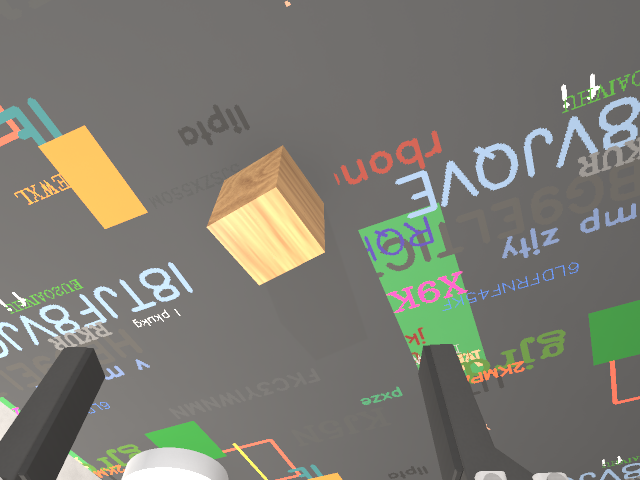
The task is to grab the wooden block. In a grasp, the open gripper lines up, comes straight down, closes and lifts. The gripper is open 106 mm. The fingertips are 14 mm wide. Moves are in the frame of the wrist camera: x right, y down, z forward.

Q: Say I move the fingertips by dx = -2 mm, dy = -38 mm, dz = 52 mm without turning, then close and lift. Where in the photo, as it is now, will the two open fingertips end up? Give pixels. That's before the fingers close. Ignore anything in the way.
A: (152, 246) and (389, 244)

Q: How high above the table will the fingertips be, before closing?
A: 50 mm

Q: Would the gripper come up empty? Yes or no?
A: Yes

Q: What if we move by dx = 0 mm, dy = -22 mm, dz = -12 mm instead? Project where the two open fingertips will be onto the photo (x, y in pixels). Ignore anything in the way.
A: (81, 301) and (429, 298)

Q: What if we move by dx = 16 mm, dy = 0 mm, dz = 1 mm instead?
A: (149, 361) and (468, 358)
